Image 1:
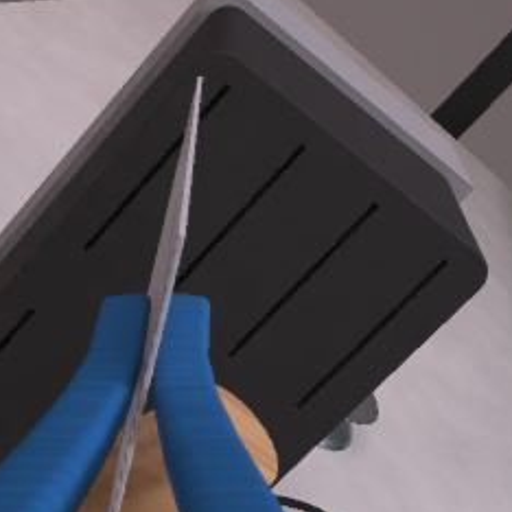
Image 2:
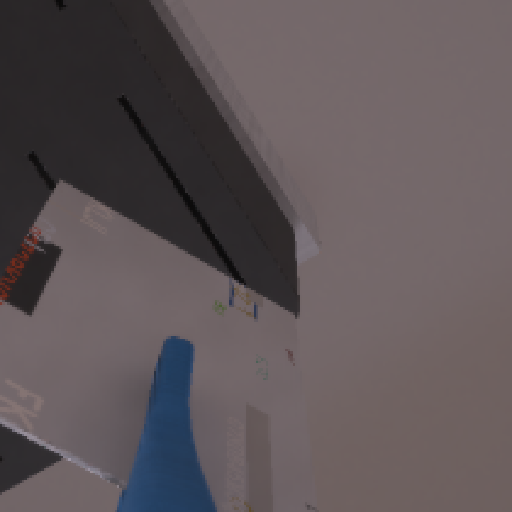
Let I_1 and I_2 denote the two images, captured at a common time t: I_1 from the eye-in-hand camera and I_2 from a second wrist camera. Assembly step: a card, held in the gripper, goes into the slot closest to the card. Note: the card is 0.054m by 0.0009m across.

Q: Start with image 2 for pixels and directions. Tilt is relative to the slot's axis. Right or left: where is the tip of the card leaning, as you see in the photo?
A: left
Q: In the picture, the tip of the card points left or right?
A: left
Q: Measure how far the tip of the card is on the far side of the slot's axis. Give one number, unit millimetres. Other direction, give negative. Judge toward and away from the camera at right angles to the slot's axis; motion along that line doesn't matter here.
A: 5.7
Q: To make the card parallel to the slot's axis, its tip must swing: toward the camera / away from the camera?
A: Away
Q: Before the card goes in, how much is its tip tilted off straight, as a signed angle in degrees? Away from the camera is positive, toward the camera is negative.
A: -2°
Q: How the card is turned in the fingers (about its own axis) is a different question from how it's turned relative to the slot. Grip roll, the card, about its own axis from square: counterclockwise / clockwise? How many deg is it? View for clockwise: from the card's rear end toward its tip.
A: Clockwise, 13°
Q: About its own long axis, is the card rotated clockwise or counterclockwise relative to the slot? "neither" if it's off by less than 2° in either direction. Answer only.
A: Counterclockwise
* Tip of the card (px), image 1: (173, 191)
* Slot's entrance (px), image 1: (154, 170)
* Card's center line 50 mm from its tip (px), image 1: (157, 294)
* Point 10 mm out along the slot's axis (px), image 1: (149, 187)
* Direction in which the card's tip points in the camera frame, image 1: [0.00, -0.27, 0.96]
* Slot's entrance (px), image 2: (192, 207)
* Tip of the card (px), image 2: (178, 249)
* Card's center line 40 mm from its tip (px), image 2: (164, 334)
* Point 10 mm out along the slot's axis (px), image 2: (188, 219)
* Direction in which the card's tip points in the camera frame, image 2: [0.00, -0.27, 0.96]
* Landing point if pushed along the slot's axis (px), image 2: (184, 232)
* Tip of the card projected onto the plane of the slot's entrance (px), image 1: (178, 170)
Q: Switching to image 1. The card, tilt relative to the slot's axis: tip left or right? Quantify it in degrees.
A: Left, 1°
